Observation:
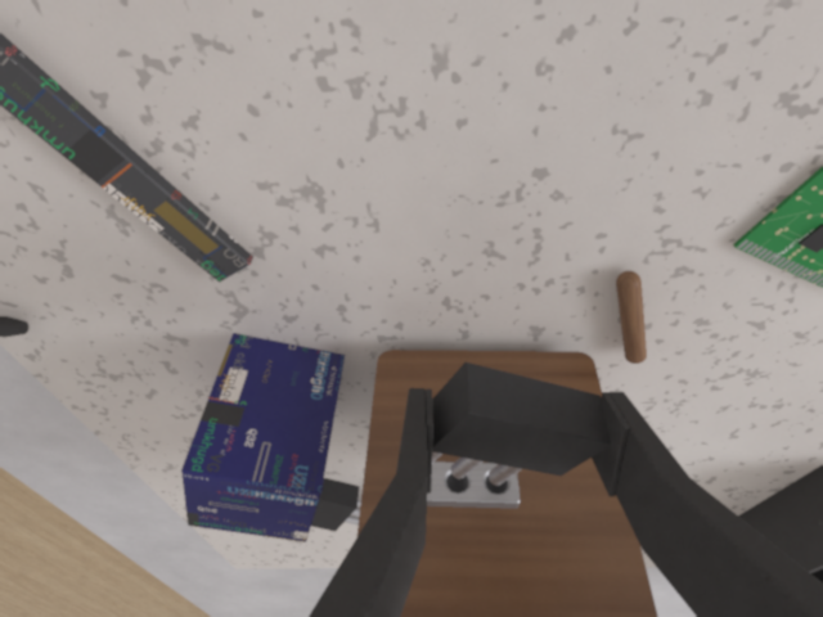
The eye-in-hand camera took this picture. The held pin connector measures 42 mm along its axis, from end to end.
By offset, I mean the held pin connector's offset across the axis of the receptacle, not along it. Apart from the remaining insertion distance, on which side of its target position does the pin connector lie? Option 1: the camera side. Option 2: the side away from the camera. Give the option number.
1
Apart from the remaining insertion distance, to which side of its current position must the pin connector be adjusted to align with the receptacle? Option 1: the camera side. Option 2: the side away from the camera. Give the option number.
2
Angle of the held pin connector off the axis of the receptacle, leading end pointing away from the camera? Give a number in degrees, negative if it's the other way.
+3.0
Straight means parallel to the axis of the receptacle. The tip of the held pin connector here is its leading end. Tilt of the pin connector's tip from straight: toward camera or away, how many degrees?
Away, 3.0°
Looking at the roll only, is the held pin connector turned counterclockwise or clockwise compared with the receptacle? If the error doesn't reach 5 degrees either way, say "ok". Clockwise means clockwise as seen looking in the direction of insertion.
ok
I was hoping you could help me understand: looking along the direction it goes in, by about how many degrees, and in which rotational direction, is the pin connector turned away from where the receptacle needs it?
2.9° counterclockwise
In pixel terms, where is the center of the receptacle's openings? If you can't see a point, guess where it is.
[457, 480]
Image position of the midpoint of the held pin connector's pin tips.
[458, 470]
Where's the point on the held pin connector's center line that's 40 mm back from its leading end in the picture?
[535, 407]
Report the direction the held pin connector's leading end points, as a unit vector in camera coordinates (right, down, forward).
[-0.38, 0.58, 0.72]
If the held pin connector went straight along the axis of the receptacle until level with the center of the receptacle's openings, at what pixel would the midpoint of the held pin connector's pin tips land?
[457, 493]
